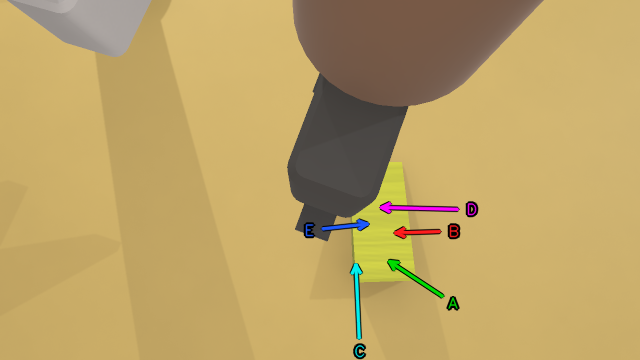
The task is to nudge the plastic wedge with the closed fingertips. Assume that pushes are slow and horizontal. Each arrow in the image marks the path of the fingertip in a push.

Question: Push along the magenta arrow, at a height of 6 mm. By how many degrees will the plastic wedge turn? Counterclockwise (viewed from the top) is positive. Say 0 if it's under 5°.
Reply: 32
